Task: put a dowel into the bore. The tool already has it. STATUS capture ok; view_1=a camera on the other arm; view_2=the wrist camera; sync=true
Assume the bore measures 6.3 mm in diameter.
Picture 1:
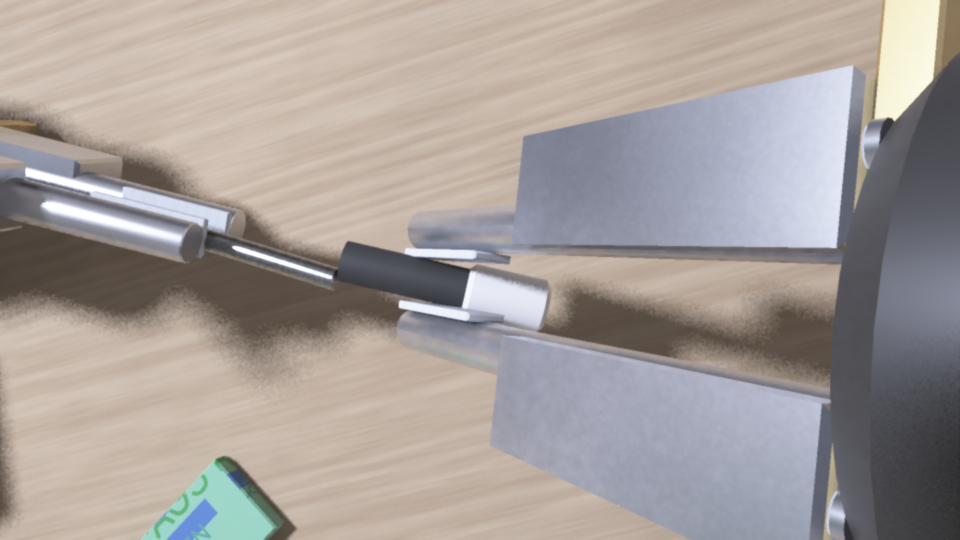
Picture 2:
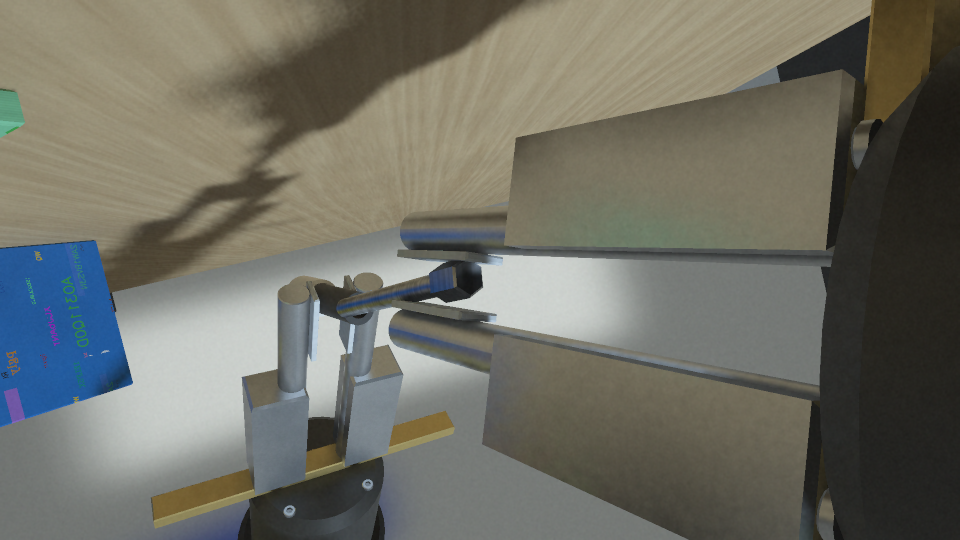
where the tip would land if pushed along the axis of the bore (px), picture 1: (340, 280)
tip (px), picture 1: (337, 279)
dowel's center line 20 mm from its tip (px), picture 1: (267, 258)
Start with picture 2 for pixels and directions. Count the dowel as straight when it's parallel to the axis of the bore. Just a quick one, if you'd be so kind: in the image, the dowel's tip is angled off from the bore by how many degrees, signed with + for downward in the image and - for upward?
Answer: +13°
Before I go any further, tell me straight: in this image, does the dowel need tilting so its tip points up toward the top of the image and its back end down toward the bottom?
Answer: Yes
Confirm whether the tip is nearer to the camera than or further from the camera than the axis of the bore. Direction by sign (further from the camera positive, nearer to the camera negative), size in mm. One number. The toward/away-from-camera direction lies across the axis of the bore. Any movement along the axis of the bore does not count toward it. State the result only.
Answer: -5
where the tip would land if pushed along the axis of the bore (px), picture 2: (343, 307)
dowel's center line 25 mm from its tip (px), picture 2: (384, 298)
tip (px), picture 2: (344, 308)
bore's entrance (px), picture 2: (359, 308)
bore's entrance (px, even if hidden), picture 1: (343, 261)
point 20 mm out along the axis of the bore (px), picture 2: (388, 317)
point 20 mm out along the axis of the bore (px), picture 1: (264, 243)
